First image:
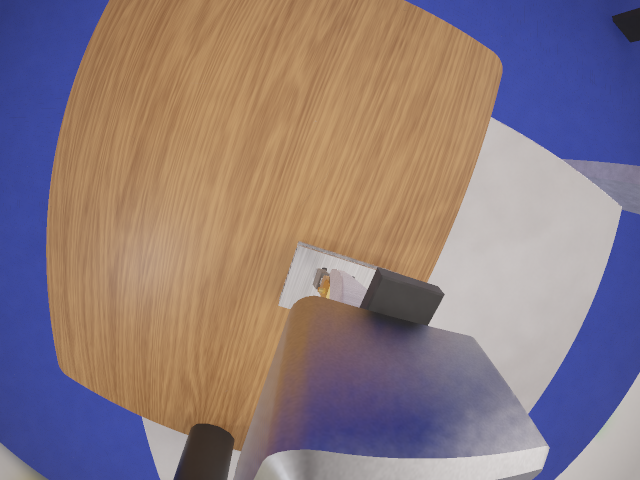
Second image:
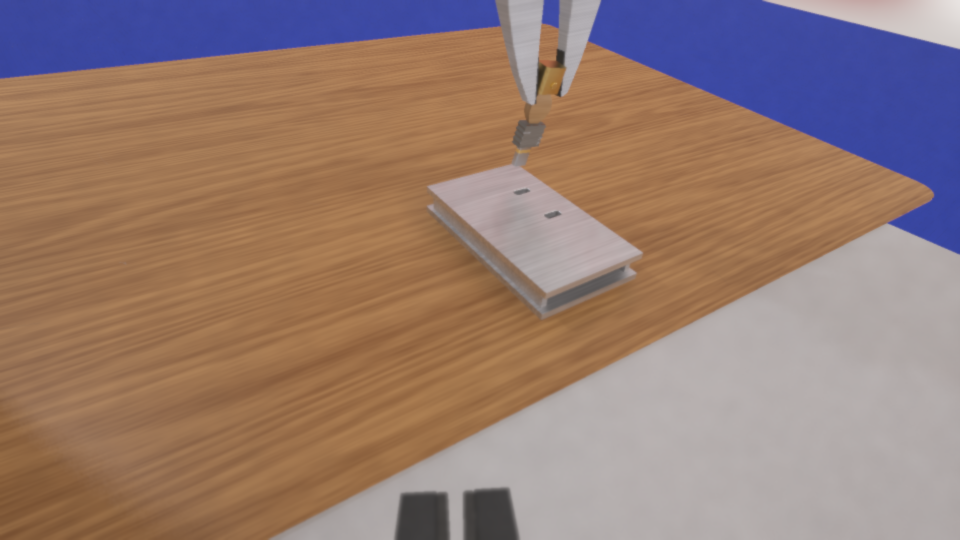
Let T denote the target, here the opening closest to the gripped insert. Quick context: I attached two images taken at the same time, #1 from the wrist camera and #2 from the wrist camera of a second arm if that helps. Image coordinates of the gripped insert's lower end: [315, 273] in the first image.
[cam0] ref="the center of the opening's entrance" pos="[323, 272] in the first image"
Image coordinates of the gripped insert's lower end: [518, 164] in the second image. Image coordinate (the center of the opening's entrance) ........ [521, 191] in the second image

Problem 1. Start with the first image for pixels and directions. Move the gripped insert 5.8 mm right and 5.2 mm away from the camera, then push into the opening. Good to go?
No. Tilt the gripped insert's tail end 10° left and 4° away from the camera, pivoting on its tip. Then make that move, and guide it straight in.

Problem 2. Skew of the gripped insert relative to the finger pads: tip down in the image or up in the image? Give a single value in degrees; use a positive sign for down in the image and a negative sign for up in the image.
12

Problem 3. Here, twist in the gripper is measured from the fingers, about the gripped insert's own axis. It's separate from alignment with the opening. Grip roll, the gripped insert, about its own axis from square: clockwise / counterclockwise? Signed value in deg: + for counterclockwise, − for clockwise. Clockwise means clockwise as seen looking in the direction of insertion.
-1
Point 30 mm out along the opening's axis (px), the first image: [326, 287]
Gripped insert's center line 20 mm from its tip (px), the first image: [321, 280]
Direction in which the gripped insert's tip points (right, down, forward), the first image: [-0.22, -0.15, 0.96]
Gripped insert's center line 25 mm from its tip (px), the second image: [533, 119]
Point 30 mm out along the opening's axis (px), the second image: [529, 137]
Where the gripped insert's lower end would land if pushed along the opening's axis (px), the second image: [515, 184]
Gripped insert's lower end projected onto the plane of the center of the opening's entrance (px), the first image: [315, 268]

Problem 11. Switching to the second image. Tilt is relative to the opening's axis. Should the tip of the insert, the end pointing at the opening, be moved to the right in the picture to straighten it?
Yes

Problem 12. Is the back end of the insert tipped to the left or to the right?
right
